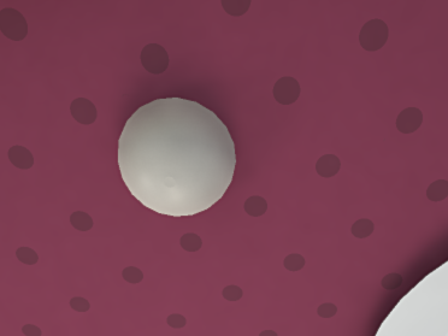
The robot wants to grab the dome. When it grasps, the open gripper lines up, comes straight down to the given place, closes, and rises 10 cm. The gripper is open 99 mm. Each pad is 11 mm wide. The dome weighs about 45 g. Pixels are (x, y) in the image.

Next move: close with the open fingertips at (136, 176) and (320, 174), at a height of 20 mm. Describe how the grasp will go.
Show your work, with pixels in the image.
Way in: a finger hits the dome at (132, 174).
Answer: A finger hits the dome on the way in.
